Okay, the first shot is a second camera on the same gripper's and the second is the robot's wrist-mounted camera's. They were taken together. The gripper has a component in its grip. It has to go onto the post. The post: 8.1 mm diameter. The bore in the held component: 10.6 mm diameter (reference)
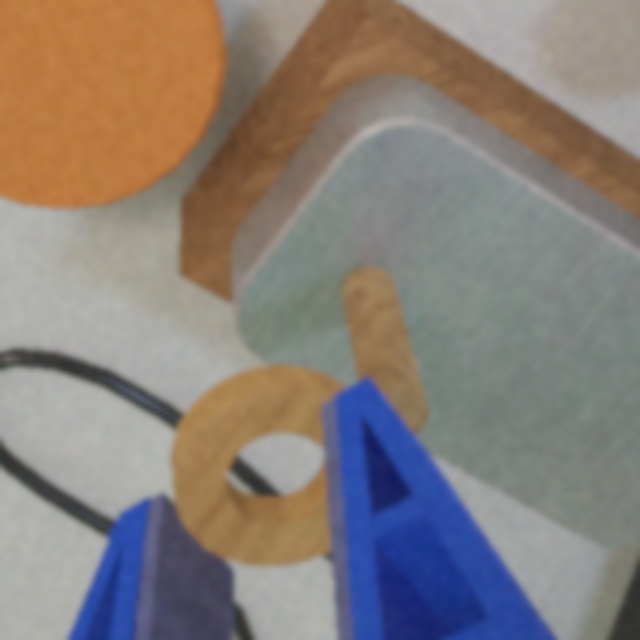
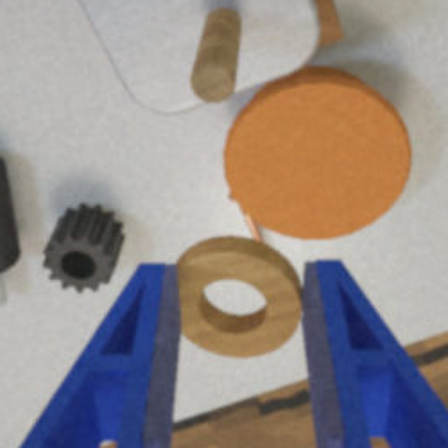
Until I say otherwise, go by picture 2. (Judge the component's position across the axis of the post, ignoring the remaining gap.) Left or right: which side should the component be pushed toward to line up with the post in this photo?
left
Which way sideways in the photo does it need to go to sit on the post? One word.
left
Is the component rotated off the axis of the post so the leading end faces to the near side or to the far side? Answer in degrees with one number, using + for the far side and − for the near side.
-1
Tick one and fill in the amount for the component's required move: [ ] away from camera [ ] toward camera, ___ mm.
Toward camera, 22.2 mm
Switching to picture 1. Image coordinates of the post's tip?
[397, 418]
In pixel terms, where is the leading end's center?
[273, 453]
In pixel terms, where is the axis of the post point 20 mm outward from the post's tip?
[421, 528]
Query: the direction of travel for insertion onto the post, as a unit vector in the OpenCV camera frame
[-0.04, -0.39, 0.92]
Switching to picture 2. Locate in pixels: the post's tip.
[212, 83]
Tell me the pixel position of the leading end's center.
[236, 288]
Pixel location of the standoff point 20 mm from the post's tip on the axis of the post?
[202, 136]
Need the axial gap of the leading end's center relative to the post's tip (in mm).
27.1
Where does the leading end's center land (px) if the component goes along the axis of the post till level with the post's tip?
[242, 195]
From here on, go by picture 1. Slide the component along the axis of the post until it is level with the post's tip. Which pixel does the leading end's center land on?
[262, 310]
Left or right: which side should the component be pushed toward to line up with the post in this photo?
right
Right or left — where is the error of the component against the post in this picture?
Left
